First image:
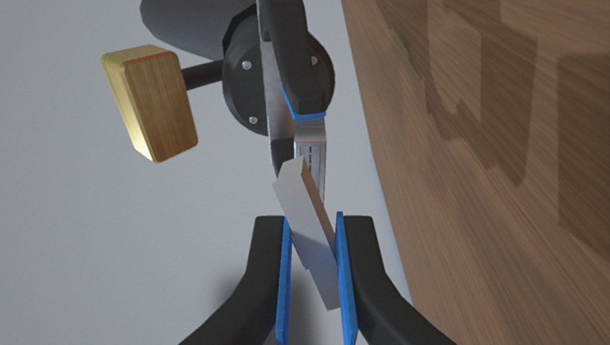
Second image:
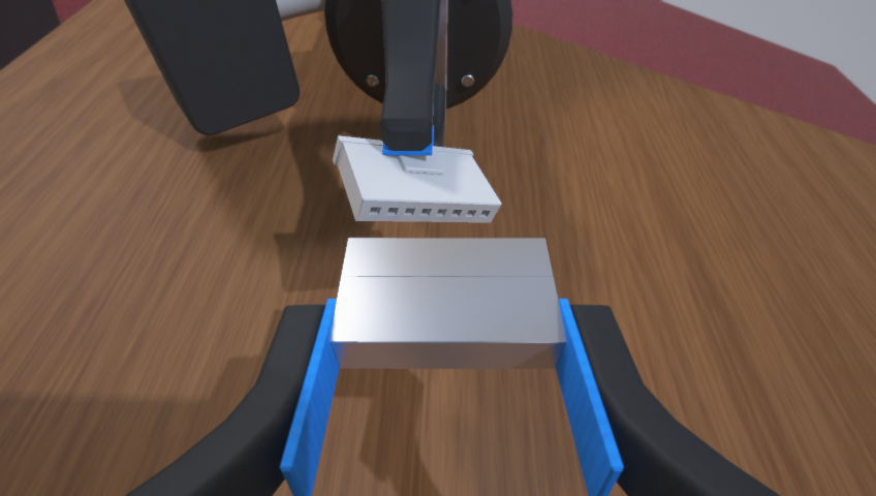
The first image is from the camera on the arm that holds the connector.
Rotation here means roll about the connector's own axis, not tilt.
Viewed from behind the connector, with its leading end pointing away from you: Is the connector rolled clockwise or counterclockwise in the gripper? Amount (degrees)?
21° counterclockwise
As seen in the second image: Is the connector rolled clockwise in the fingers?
Yes
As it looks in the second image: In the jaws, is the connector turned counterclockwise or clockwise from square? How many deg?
21° clockwise
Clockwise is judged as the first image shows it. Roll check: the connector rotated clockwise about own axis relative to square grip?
No
